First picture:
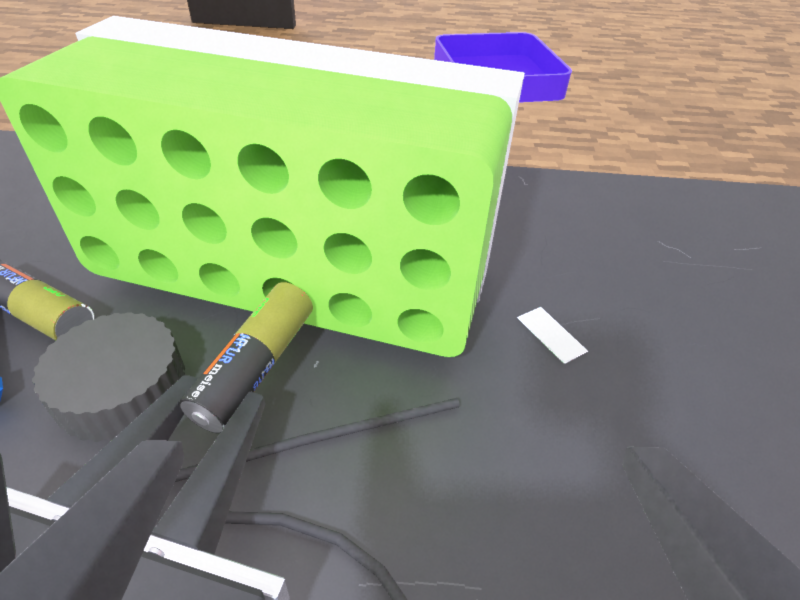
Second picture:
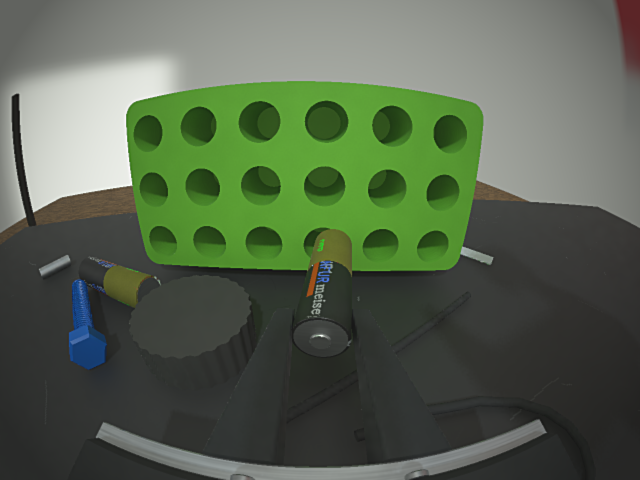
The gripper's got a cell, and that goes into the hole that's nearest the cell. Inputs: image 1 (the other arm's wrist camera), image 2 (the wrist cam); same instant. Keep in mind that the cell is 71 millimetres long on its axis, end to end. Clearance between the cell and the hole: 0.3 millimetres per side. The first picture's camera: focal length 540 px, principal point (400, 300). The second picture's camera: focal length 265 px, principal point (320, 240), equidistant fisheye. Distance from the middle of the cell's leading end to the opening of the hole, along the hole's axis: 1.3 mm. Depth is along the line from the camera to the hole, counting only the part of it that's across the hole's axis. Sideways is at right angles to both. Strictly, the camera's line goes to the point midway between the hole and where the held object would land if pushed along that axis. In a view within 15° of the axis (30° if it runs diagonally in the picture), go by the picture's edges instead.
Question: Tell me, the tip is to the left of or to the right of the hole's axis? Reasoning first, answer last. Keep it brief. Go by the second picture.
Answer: Tip at (333, 245), hole at (322, 245)
Gap along the axis ≈ 1.3 mm
Pushed straight in, it lands at (333, 244)
Its miss has a component of 10.6 px to the right
Scale that way ≈ 1.77 px/mm
Offset = 10.6 / 1.77 = 6.0 mm
Answer: Right
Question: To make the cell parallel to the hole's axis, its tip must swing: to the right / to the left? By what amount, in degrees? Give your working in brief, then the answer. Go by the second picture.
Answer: Tip at (333, 245)
50 mm back along its center line: (325, 303)
If it were straight, that would be at (340, 300)
The difference has a component of 15.0 px to the left
At about 2.51 px/mm, that's 15.0 / 2.51 = 6.0 mm
Its rear end leans asin(6.0 / 50) = 7° that way, so its tip points to the right
Answer: 7° left
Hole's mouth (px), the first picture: (283, 295)
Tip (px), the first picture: (293, 299)
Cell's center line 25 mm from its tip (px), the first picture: (264, 336)
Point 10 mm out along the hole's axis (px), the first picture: (274, 309)
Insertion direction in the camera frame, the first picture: [0.27, -0.66, 0.70]
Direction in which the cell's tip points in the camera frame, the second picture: [0.10, -0.44, 0.89]
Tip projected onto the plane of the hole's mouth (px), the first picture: (294, 297)
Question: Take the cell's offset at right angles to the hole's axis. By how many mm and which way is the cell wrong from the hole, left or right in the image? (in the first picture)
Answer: 5.1 mm right
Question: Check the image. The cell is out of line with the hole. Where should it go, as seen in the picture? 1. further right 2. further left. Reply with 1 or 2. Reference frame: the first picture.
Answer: 2
